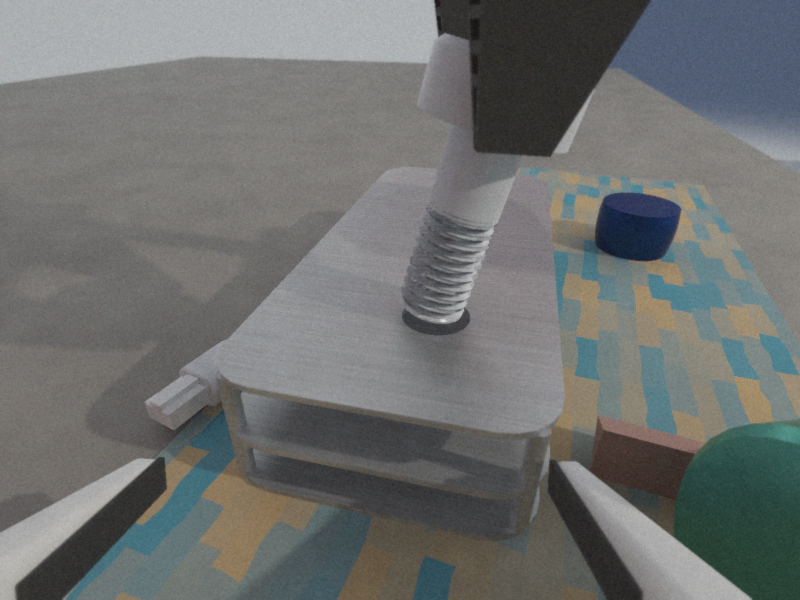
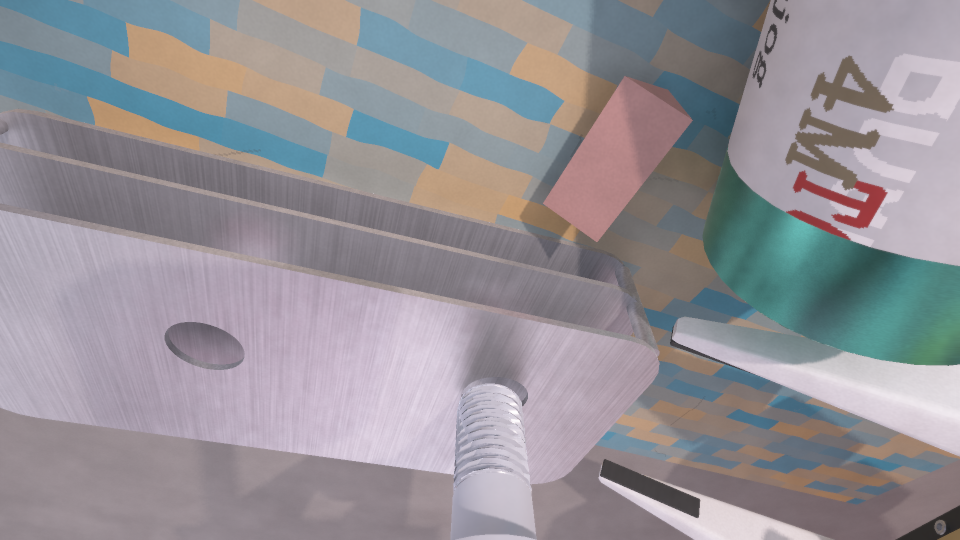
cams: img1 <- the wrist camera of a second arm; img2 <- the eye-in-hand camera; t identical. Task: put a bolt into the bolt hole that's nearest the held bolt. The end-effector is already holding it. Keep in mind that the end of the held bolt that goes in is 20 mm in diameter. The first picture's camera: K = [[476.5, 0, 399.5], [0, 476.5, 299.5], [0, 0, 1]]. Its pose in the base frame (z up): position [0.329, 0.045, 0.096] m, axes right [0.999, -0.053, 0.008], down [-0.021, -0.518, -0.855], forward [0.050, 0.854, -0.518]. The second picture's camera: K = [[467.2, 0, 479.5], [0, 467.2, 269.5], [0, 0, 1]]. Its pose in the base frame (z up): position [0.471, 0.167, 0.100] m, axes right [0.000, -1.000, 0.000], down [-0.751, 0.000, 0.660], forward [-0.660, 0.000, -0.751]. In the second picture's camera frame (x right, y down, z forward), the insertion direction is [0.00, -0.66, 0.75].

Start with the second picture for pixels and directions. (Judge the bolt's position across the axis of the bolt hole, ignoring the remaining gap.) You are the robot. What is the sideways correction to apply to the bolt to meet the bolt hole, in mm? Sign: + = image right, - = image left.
+1.6 mm
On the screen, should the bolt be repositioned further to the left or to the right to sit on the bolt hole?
It should be repositioned further to the right.
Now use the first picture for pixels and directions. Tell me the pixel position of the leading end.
(430, 306)
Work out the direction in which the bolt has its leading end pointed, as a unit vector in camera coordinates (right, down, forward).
[-0.25, 0.83, 0.49]
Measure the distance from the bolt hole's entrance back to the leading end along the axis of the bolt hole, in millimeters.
2.4
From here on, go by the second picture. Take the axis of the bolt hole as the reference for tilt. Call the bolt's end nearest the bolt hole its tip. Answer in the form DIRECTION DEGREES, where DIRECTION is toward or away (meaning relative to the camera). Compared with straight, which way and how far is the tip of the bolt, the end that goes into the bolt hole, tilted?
away 14
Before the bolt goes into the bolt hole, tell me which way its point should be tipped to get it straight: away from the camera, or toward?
Toward
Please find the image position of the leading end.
(489, 406)
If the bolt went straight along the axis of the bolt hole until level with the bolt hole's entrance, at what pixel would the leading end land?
(489, 399)
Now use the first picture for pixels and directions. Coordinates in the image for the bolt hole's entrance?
(435, 315)
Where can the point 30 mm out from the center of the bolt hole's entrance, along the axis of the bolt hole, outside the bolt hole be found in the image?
(441, 220)
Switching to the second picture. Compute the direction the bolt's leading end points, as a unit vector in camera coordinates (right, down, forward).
[0.00, -0.46, 0.89]
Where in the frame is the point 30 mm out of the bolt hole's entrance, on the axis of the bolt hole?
(497, 497)
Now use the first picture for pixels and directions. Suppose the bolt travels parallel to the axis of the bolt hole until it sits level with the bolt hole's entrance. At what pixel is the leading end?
(430, 312)
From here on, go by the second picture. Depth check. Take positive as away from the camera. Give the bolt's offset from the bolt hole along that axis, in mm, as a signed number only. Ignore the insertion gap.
+1.6
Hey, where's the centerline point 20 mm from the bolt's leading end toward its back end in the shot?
(491, 460)
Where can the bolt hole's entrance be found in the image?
(494, 396)
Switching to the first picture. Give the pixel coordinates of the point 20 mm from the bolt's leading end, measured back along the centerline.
(450, 246)
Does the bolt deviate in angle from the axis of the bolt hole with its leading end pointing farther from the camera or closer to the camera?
Closer
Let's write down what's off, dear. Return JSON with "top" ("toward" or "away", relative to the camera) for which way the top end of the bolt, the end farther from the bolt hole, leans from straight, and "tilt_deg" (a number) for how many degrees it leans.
{"top": "away", "tilt_deg": 2}
